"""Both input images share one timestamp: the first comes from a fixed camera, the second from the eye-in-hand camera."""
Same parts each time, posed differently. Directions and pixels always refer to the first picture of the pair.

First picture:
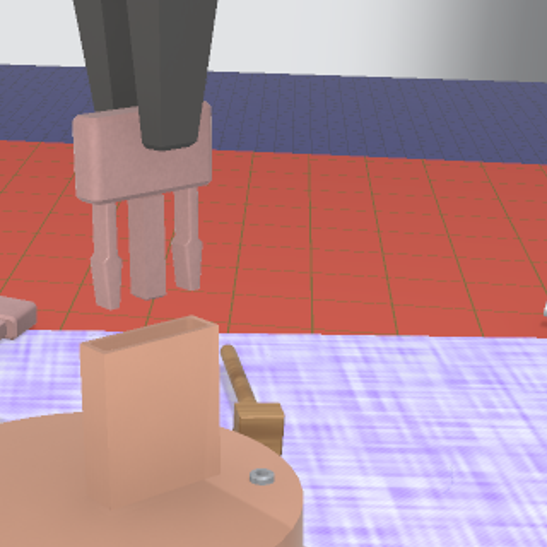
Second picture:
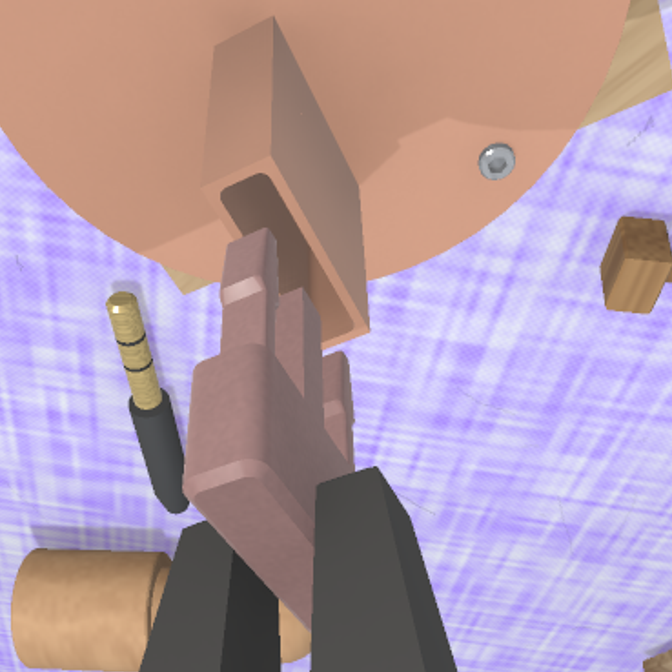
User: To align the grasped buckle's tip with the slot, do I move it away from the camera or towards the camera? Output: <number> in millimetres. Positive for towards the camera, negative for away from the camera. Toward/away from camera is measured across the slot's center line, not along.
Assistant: 0.0

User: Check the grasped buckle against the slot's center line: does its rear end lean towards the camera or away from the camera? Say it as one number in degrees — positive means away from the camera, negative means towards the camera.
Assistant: 0
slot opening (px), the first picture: (149, 333)
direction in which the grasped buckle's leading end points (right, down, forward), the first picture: [0.06, 0.95, 0.31]
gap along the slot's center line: 7.7 mm

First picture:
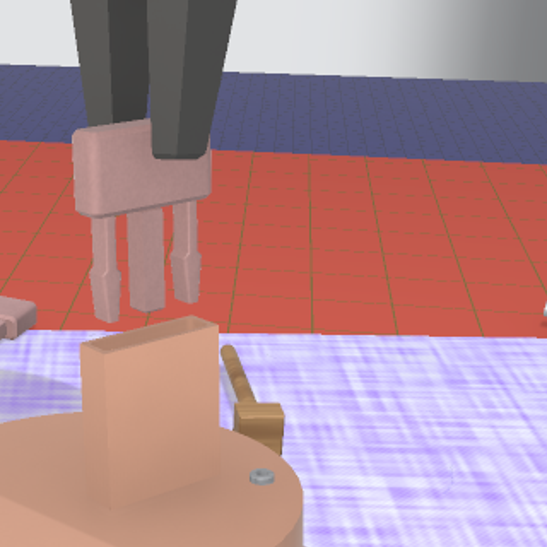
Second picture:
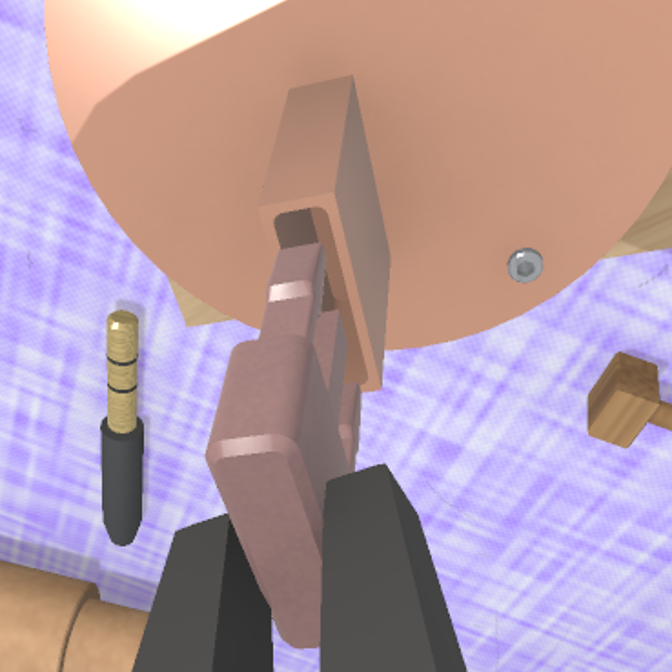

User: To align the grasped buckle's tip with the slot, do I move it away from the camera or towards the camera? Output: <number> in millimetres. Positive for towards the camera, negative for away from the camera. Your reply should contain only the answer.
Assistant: 0.1

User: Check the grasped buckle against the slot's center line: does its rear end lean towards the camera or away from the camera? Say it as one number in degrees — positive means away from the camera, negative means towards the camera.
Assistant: 0
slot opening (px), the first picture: (149, 333)
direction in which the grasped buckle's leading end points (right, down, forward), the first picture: [0.06, 0.95, 0.31]
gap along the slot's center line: 5.1 mm

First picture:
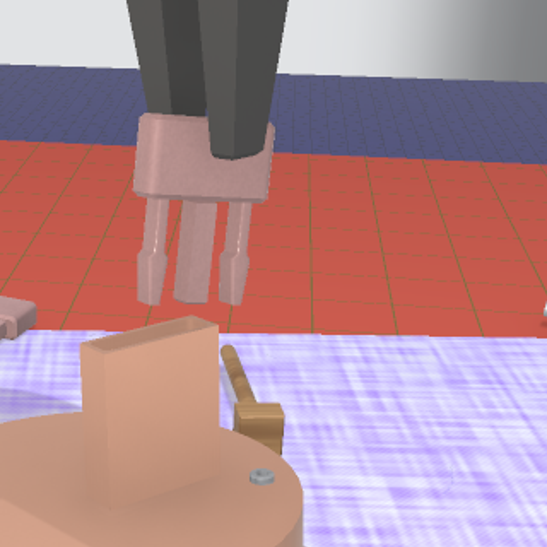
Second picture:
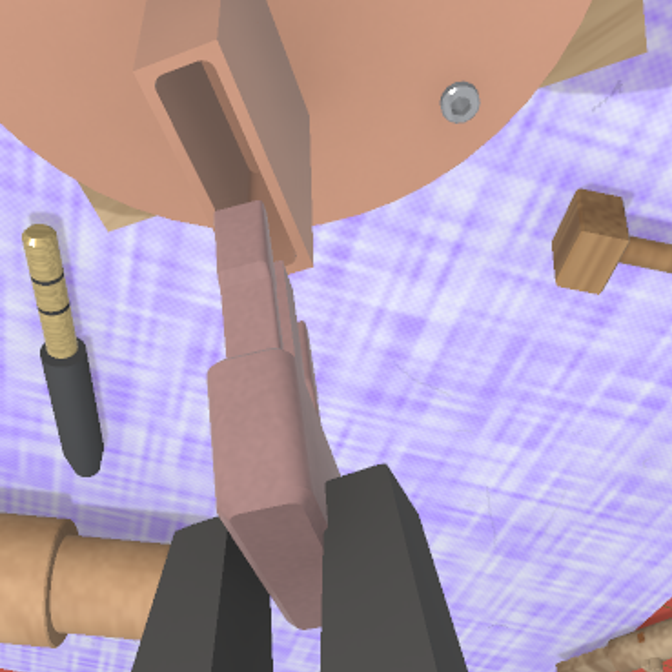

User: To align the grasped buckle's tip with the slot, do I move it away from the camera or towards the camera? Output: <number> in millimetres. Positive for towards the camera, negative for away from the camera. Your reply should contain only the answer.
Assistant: 5.8

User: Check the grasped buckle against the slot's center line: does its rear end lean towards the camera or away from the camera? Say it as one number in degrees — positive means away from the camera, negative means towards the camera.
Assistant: 8
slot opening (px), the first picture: (149, 333)
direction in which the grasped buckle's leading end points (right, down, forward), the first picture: [-0.08, 0.98, 0.19]
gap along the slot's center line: 4.5 mm
